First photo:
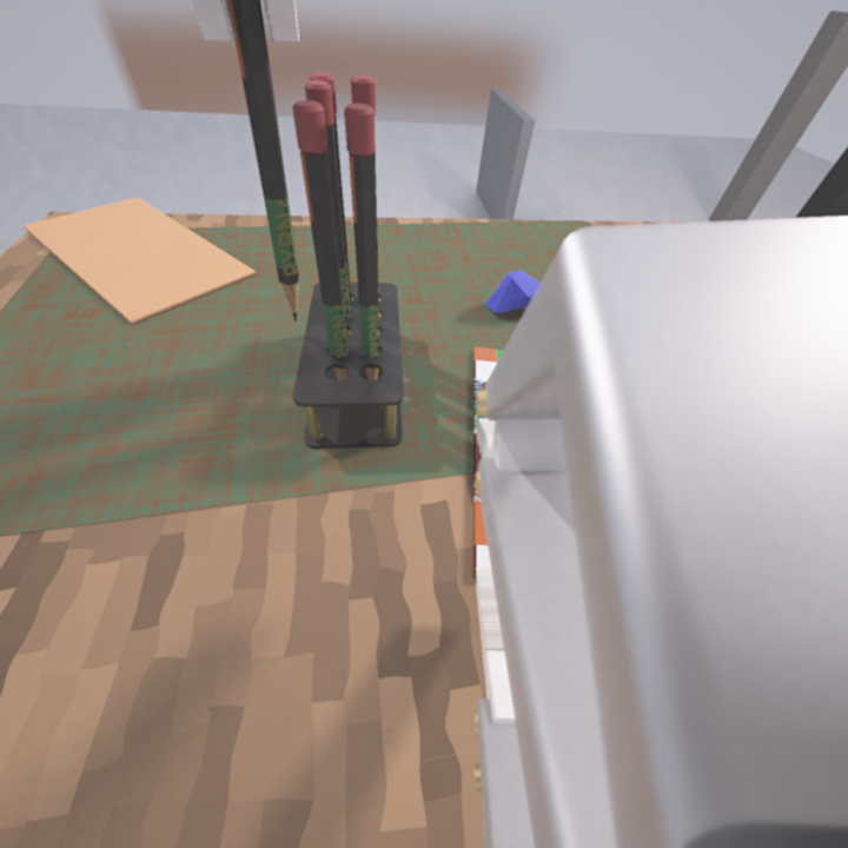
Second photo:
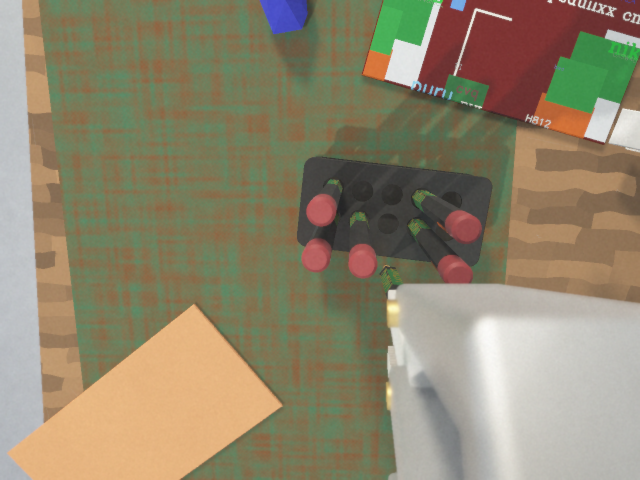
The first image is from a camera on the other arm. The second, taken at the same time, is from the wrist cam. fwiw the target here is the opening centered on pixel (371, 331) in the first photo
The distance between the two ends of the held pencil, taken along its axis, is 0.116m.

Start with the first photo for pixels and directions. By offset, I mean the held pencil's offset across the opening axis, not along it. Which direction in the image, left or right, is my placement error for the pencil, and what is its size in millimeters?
Left, 33.7 mm

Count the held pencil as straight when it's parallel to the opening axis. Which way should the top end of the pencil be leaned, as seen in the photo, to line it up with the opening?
Left

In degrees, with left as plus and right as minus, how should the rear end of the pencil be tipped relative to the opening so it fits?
+3°

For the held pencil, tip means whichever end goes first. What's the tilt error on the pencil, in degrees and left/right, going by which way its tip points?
3° left
